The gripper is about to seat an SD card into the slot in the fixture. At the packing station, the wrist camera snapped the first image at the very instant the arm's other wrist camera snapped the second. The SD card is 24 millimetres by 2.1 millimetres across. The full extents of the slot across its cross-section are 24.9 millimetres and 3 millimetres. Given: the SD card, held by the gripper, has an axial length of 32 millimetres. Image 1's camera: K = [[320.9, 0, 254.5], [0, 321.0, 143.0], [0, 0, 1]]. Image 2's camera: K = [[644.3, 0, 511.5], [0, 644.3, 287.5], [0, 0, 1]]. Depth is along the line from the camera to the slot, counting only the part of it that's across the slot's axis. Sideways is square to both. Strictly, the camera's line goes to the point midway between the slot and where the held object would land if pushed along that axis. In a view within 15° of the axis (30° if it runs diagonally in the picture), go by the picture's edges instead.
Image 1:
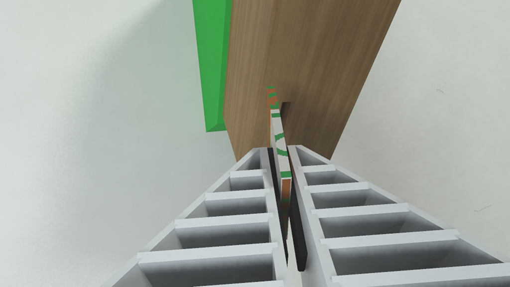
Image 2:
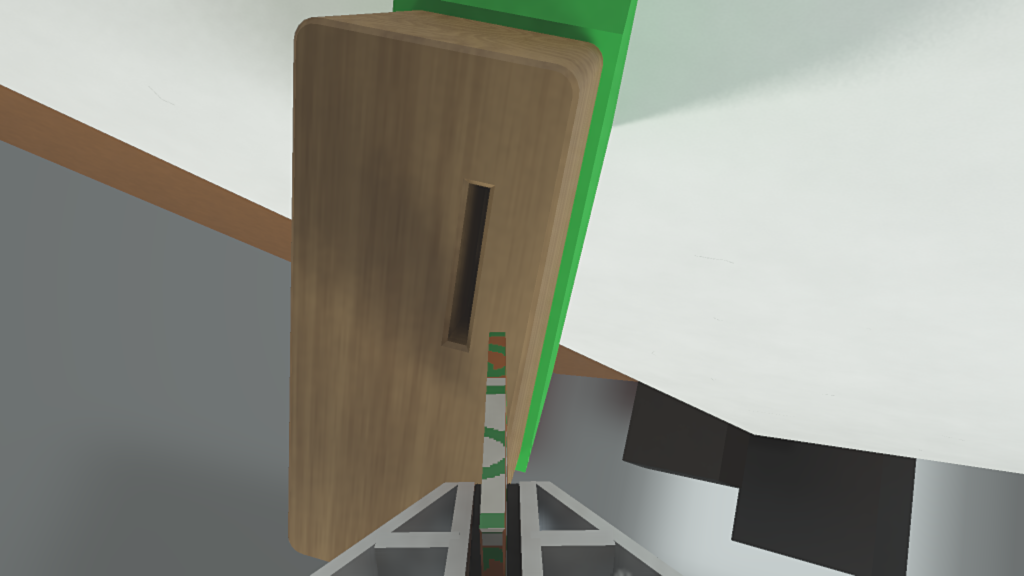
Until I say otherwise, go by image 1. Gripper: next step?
Tilt the SD card's tail end 10 deg right and 7 deg away from the camera, pivoting on its leading end. Turn it 10 deg clockwise, as seen from its tail end. Move the SD card 1 mm right and 17 mm away from the camera. Then push it straight in.
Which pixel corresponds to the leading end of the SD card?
(270, 120)
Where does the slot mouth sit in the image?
(280, 131)
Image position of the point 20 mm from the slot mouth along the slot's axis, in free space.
(300, 174)
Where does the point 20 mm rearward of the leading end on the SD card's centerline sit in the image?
(278, 172)
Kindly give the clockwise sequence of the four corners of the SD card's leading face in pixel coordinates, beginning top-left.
(266, 86), (274, 85), (274, 148), (267, 149)
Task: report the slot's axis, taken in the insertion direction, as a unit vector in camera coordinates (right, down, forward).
[-0.27, -0.70, 0.66]
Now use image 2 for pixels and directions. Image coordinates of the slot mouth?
(466, 270)
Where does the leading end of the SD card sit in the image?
(499, 406)
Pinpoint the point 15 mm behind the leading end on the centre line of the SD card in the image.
(497, 487)
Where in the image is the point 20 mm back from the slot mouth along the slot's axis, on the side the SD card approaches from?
(420, 338)
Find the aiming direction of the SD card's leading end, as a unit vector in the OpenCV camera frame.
[-0.01, -0.46, 0.89]
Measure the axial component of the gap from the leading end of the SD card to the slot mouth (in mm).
10
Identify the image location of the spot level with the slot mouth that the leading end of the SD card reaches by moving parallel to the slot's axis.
(512, 370)
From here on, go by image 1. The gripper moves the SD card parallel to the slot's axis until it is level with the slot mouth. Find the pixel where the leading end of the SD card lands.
(261, 100)
